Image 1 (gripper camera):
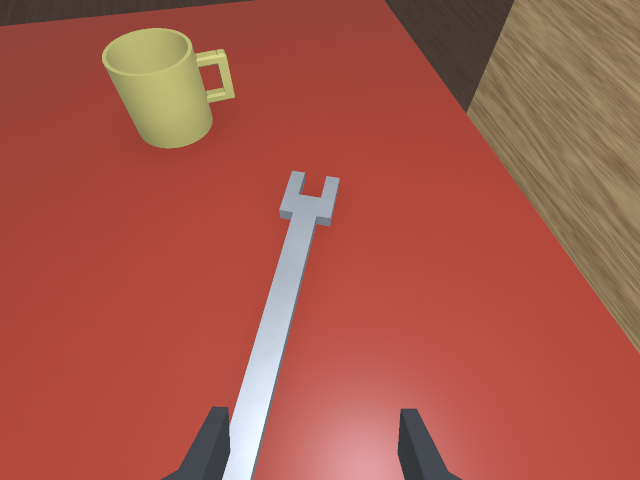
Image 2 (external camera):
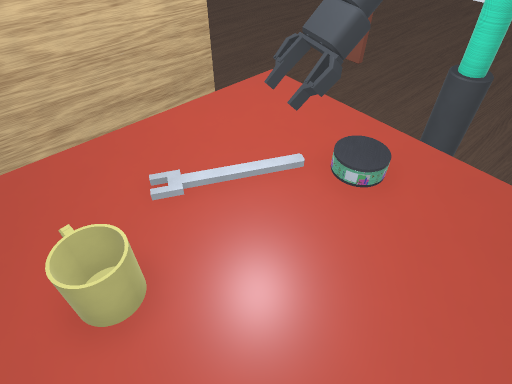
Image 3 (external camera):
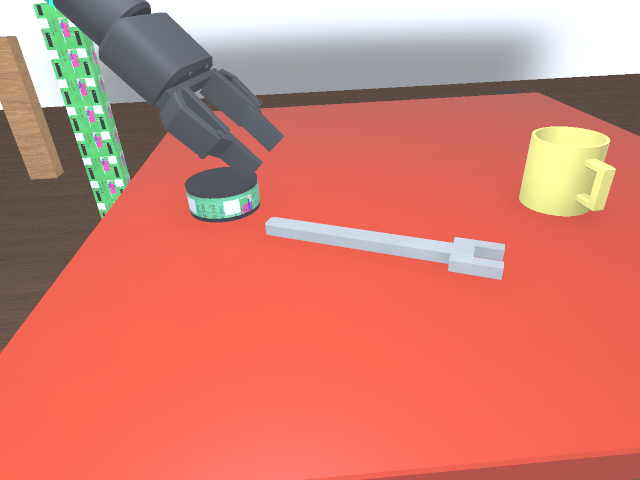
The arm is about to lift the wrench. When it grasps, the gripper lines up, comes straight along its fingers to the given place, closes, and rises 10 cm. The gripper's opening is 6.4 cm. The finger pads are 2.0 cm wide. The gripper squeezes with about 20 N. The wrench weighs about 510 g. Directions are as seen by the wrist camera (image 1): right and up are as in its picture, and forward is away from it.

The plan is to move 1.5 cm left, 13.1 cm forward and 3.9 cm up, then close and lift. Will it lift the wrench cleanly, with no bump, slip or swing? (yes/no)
yes

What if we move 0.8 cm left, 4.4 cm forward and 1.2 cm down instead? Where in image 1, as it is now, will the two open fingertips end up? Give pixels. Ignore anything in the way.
(236, 406) and (364, 407)

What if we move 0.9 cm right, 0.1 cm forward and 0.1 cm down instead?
(254, 431) and (422, 432)

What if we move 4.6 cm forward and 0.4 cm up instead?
(252, 373) and (378, 374)

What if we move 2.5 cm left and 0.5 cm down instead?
(163, 443) and (332, 444)

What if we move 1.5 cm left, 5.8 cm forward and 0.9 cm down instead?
(229, 390) and (348, 391)

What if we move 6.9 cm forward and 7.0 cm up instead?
(259, 242) and (372, 244)

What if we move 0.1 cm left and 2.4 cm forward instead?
(240, 401) and (383, 402)
